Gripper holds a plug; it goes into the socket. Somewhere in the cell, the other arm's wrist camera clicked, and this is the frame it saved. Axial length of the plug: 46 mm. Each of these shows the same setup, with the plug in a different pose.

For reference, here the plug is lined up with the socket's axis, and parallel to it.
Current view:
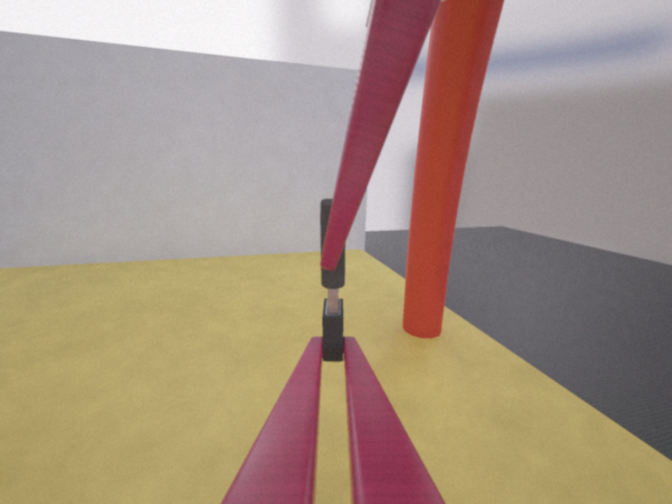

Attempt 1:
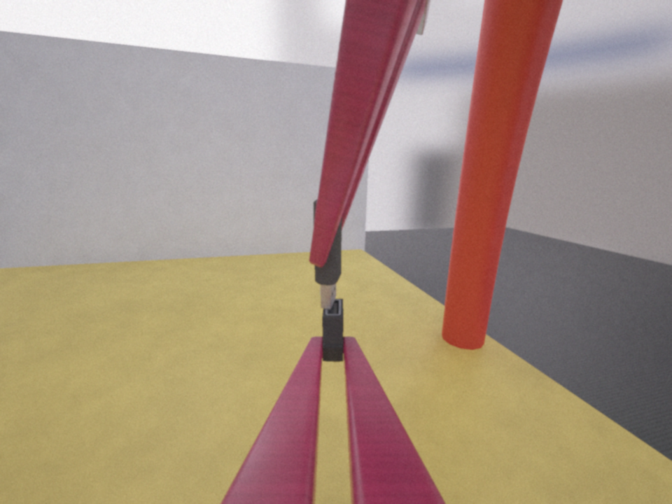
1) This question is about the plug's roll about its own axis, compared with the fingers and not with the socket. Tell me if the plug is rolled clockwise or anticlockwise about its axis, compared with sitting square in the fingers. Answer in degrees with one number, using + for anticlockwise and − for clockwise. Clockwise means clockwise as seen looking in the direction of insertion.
0
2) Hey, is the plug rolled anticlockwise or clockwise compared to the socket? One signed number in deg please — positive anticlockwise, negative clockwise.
-11

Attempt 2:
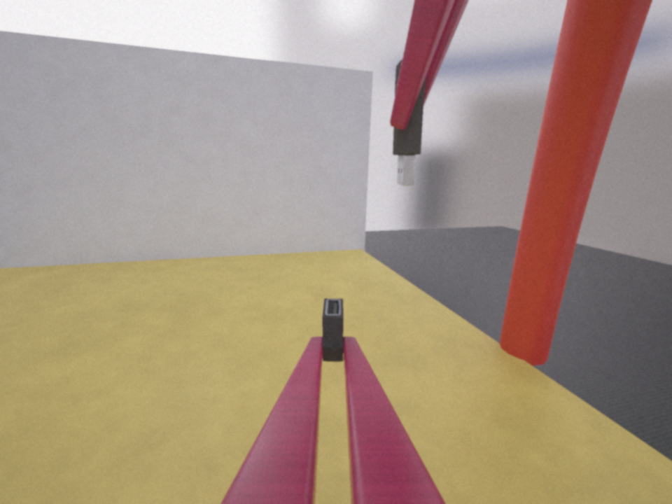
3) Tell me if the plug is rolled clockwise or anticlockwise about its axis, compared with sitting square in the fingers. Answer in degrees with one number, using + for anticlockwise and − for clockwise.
22
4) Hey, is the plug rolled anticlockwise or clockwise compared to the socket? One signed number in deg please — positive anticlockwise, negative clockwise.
2
